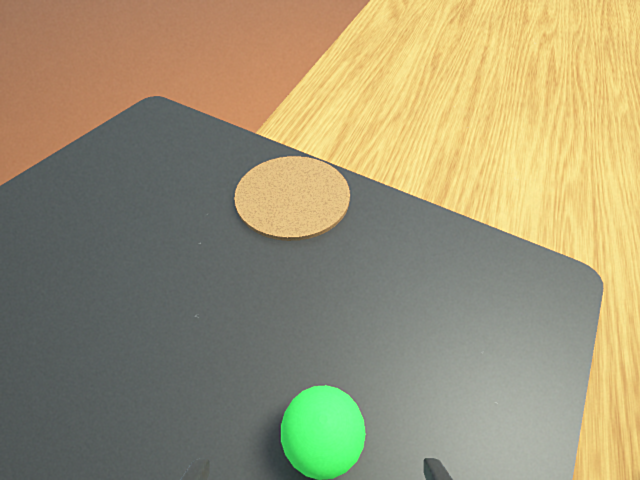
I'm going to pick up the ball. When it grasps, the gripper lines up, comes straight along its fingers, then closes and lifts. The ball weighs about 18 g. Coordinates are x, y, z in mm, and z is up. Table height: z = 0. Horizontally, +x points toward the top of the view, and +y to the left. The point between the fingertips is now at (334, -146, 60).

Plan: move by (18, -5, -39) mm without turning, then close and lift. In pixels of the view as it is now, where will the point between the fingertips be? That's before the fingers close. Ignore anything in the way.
(328, 437)

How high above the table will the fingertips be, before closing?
20 mm

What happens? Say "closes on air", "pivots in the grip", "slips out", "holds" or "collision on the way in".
holds
